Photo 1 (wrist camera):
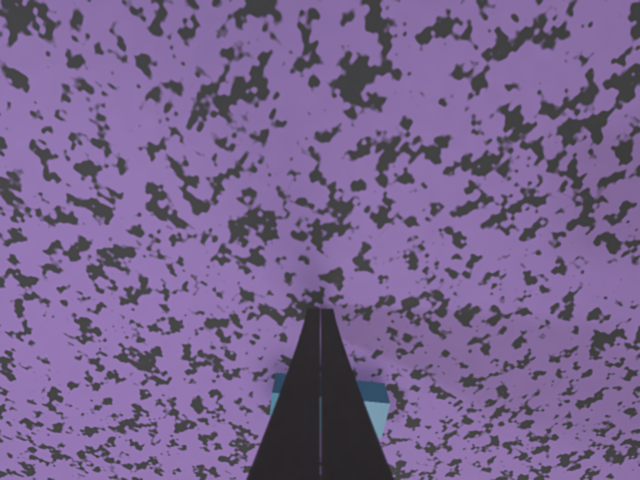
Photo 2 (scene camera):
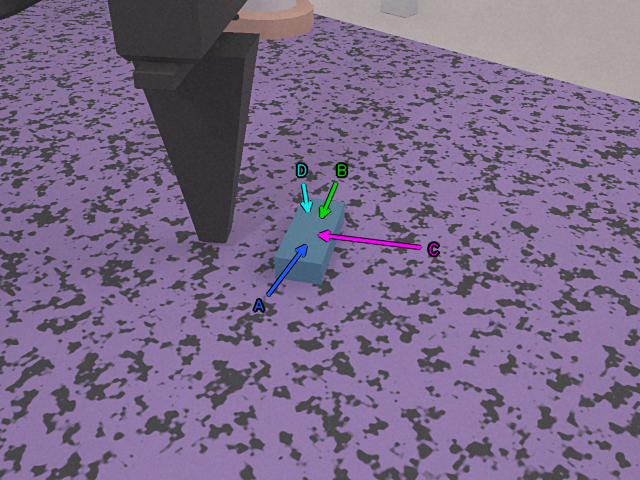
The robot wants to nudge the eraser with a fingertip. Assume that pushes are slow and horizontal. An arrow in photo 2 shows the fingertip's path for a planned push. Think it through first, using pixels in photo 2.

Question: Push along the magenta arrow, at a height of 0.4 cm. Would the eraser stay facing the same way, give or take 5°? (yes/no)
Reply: Center of mass: (311, 238)
Path: (419, 247) to (320, 235)
Looking along the push, its line passes 0.5 cm right of the center of mass.
Pushing on the right turns it counterclockwise.
Answer: no
